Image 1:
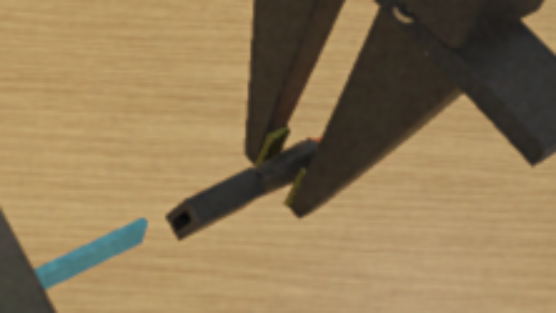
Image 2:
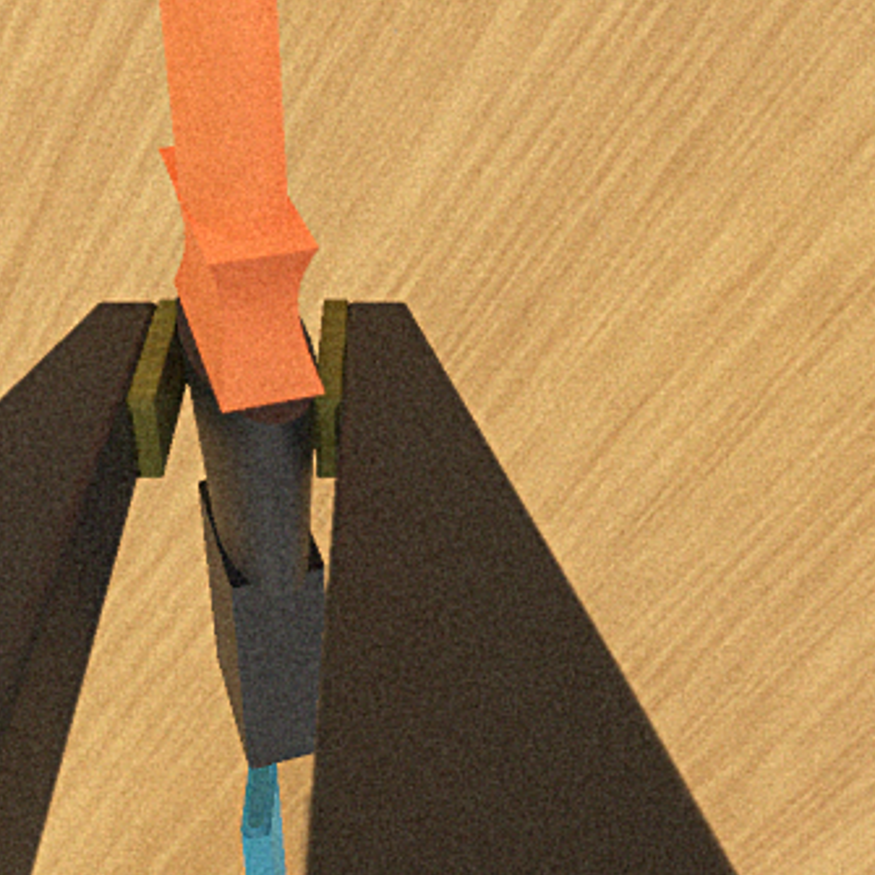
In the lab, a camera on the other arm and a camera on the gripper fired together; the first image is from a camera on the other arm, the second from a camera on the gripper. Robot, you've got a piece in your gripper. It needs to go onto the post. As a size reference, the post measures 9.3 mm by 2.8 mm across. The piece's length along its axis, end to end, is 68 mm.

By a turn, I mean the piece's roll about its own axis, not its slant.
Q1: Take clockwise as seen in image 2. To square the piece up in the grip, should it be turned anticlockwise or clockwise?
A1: clockwise
